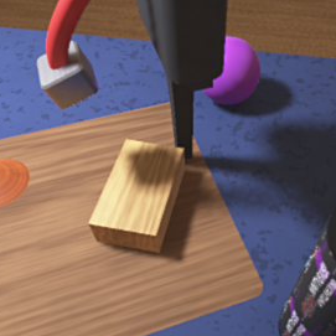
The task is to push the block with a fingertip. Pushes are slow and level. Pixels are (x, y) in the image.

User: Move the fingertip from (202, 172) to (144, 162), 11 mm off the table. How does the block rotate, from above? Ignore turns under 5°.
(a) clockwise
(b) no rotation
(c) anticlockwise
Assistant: c
